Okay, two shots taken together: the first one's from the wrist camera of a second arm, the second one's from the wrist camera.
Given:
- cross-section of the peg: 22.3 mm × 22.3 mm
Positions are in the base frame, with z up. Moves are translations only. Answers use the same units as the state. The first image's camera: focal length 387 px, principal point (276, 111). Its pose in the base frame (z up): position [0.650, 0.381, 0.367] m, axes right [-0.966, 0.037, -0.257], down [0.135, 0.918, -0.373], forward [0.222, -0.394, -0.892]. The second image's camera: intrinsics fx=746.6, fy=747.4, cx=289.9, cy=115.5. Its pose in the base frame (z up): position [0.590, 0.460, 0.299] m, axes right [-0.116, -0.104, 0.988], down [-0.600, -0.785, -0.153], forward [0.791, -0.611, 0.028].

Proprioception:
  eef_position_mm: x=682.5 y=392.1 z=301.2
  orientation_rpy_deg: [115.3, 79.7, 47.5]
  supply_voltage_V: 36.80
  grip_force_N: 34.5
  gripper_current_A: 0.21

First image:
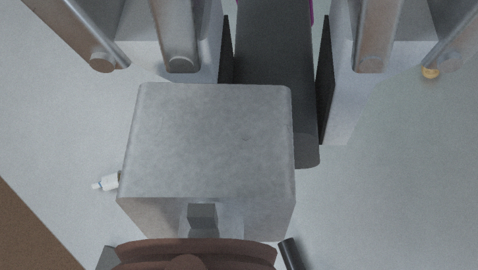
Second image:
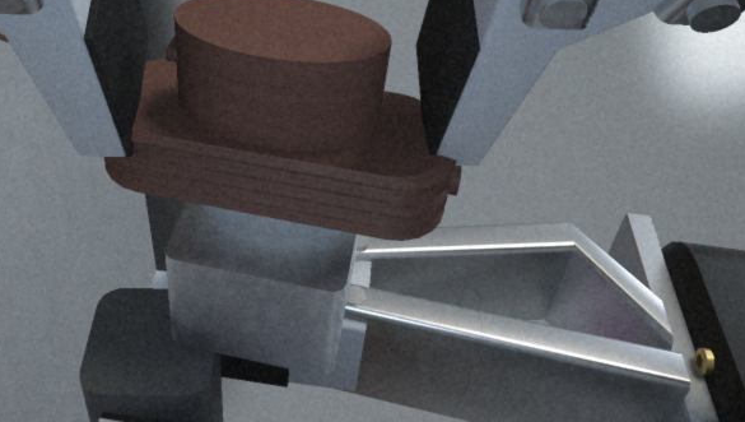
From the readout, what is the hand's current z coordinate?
301.2 mm
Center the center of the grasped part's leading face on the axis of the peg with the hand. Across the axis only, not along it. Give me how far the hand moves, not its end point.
x=-7.1 y=2.9 z=-21.2
